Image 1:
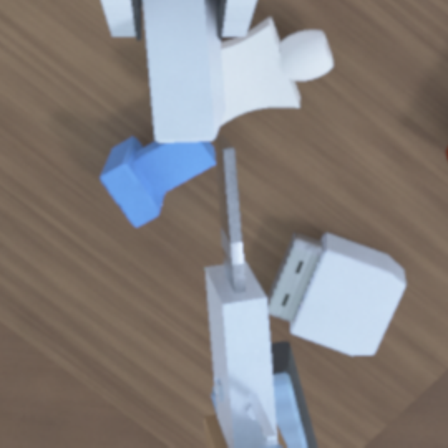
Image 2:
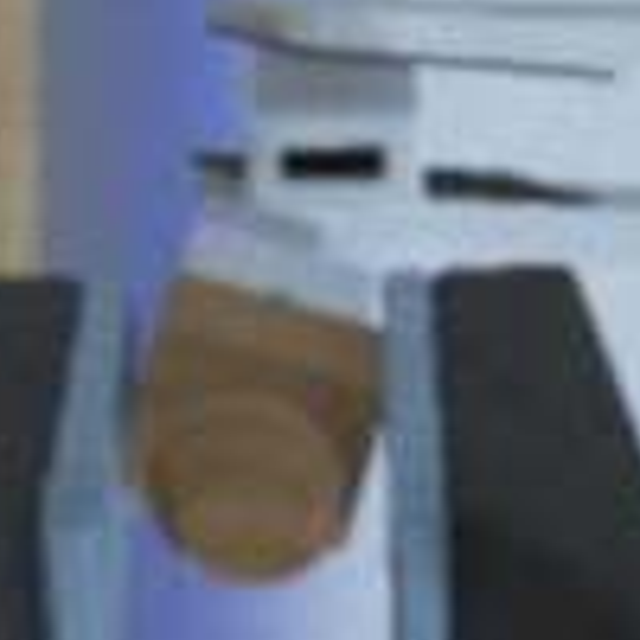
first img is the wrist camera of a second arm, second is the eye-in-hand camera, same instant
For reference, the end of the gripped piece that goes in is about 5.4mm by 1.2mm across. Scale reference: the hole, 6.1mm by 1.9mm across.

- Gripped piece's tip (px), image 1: (223,141)
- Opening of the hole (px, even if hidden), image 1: (192,127)
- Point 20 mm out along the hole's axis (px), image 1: (207,311)
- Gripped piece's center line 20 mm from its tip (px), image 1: (237,320)
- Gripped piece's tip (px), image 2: (277,220)
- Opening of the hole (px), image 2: (333,164)
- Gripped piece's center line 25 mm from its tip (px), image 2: (265,329)
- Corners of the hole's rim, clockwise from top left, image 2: (281,148), (385,146), (386,179), (281,181)
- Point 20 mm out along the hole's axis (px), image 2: (331,240)
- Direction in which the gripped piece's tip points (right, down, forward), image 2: [-0.05, -0.17, 0.98]
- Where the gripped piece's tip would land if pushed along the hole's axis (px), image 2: (279,210)
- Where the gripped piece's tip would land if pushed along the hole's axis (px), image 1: (221,118)

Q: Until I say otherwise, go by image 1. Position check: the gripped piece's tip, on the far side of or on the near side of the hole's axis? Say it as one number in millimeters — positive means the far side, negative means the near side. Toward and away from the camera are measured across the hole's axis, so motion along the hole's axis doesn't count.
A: 2.8

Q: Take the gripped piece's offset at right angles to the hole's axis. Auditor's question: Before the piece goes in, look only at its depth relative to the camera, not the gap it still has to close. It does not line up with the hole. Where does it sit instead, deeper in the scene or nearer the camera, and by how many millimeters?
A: Deeper in the scene, 2.8 mm

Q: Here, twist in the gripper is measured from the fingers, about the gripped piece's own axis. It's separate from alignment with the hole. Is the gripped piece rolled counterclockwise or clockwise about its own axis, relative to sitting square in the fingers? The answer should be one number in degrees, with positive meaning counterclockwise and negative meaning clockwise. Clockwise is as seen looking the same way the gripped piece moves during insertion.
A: -18

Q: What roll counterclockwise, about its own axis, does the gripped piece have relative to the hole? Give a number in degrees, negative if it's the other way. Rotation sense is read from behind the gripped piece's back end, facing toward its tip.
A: -18

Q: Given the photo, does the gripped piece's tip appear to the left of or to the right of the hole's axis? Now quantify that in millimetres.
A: 3.1 mm right

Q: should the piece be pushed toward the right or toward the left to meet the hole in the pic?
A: toward the left

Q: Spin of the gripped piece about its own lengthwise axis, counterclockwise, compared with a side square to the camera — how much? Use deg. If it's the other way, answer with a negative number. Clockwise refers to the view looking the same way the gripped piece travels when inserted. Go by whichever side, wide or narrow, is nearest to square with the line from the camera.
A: -11
